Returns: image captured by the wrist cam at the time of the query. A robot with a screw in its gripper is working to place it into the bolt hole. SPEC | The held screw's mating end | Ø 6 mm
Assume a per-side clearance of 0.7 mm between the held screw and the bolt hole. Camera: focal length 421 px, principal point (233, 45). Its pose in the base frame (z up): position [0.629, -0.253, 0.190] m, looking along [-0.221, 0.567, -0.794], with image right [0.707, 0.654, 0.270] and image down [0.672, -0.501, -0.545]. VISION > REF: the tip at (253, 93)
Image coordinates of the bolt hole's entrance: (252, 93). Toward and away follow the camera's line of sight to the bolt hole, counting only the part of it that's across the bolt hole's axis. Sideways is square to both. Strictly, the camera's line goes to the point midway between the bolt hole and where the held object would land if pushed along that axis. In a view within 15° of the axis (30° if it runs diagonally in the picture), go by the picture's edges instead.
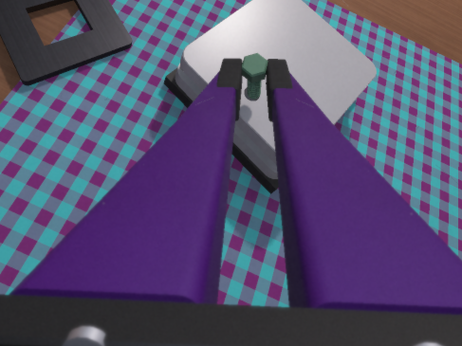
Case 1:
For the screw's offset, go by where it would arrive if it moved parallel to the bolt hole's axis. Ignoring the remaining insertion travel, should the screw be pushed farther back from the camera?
Yes.
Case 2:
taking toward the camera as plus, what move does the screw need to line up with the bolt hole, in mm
-3.3 mm
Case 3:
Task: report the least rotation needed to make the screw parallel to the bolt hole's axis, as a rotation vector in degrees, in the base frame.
[-14, 11, 0]
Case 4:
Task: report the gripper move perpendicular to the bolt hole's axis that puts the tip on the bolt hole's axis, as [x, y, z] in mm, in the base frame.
[-1.2, 3.1, 0.0]
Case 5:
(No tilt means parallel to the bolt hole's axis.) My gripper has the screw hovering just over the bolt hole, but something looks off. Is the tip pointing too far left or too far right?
Too far right.
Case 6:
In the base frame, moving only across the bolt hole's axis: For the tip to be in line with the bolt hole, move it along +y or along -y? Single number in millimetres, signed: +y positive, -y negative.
3.1
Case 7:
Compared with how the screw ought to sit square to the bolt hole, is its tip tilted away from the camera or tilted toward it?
Away from the camera
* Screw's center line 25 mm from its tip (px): (254, 65)
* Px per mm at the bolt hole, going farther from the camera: 1.9
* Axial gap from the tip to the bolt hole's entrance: 6.3 mm
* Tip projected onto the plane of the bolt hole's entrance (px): (249, 99)
